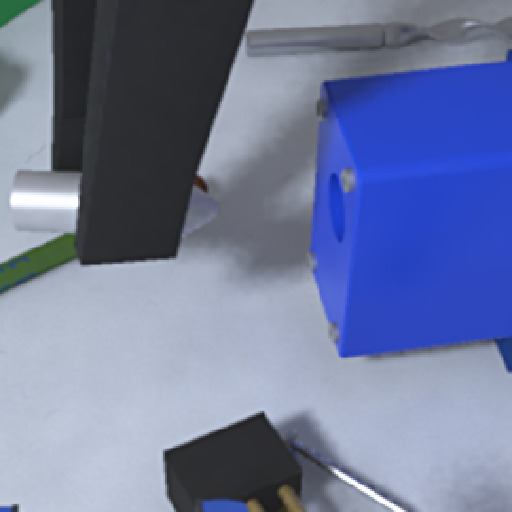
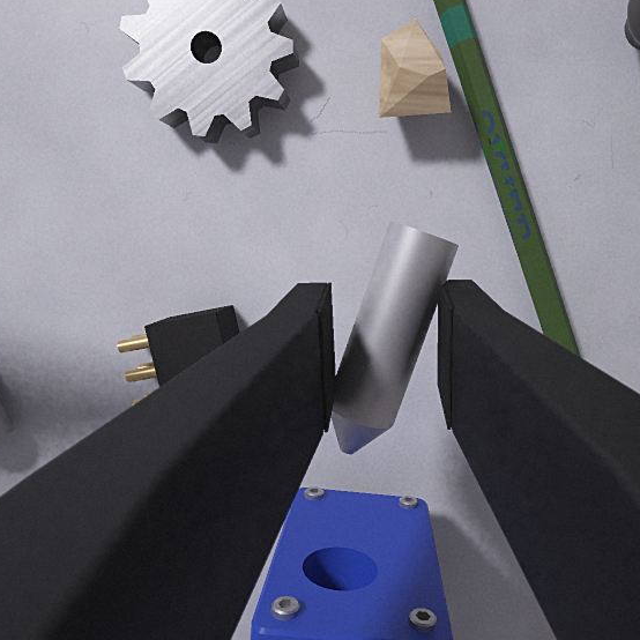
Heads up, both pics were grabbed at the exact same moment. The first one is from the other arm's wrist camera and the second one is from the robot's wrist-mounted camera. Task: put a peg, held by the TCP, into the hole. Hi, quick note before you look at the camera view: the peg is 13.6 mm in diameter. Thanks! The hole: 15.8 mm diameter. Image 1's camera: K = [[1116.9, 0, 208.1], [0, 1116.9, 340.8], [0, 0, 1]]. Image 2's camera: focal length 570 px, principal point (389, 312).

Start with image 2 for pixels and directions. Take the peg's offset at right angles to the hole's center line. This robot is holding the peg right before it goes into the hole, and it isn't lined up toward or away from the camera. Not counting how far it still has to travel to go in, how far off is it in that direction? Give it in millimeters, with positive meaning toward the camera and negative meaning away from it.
+5 mm

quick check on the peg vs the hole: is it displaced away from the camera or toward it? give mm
toward the camera, 5 mm

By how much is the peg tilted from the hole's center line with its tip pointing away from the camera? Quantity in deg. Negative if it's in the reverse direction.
+1
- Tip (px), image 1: (218, 209)
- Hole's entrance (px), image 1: (336, 207)
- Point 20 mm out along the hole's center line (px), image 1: (249, 218)
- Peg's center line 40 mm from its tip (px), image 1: (38, 201)
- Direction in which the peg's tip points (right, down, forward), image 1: [1.00, 0.05, -0.06]
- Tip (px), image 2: (346, 451)
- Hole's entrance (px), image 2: (340, 567)
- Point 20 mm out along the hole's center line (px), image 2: (350, 476)
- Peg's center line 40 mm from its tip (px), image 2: (416, 255)
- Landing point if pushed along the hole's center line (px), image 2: (333, 580)
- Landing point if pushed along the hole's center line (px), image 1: (339, 194)
